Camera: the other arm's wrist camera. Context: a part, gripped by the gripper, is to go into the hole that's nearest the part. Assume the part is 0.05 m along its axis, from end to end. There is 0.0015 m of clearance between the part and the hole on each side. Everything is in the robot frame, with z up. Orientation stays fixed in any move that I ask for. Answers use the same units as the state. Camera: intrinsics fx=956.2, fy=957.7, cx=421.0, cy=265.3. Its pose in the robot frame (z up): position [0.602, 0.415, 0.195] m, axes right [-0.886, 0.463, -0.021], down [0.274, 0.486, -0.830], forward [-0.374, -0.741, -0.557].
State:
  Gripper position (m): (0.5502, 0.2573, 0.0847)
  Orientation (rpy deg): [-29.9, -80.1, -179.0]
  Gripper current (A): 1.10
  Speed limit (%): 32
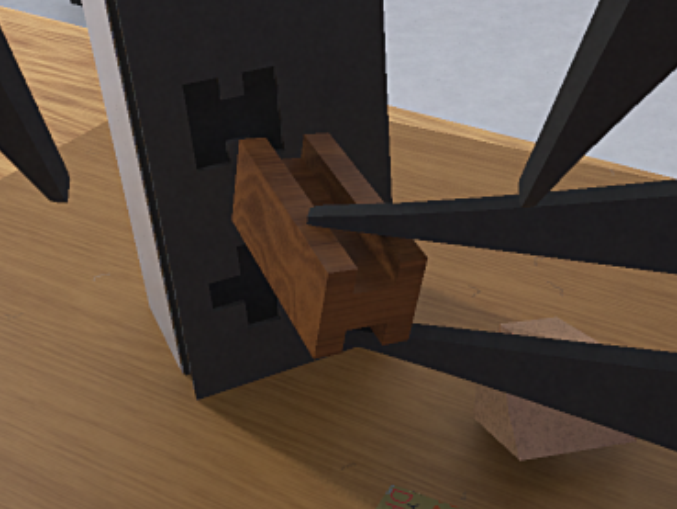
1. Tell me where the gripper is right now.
(0.5502, 0.2573, 0.0847)

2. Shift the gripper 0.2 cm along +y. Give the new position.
(0.5502, 0.2593, 0.0847)
